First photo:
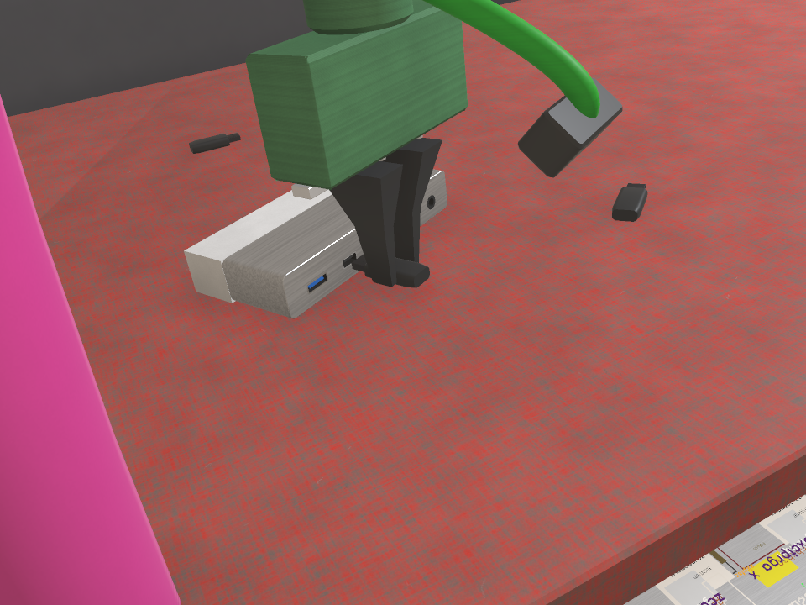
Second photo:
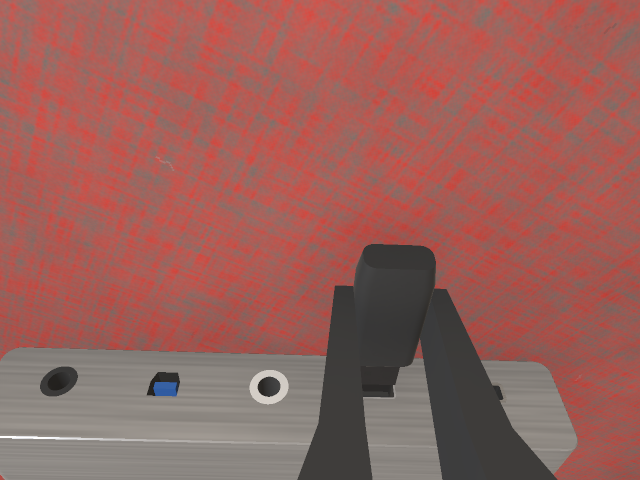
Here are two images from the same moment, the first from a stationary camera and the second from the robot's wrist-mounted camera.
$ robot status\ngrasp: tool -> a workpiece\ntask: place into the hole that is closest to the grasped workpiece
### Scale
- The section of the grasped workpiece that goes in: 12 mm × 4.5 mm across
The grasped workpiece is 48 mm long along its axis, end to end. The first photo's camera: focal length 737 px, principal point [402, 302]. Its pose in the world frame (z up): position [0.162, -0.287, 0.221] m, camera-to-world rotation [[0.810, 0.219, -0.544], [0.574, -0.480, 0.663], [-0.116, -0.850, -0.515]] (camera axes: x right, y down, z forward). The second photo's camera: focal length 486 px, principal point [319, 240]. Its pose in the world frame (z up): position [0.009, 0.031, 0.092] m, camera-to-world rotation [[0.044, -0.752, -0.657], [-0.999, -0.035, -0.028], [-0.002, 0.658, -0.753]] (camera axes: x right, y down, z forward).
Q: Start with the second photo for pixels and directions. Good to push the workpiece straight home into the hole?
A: Yes. It's lined up and straight, so slide it straight in.
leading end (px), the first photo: [357, 261]
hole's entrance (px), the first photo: [349, 260]
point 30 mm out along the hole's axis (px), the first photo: [388, 269]
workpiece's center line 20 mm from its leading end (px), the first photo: [383, 267]
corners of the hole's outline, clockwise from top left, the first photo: [342, 261], [355, 252], [356, 259], [344, 268]
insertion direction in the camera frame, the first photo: [-0.81, -0.22, 0.54]
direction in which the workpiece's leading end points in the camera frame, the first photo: [-0.81, -0.22, 0.54]
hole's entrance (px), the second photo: [372, 389]
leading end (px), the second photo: [373, 378]
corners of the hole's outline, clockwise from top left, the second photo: [350, 381], [392, 382], [394, 397], [351, 396]
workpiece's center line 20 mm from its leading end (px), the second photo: [382, 334]
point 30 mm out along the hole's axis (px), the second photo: [385, 324]
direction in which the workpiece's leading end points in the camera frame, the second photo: [-0.04, 0.75, 0.66]
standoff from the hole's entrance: 6.1 mm
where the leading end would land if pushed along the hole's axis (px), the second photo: [371, 389]
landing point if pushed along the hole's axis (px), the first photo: [349, 259]
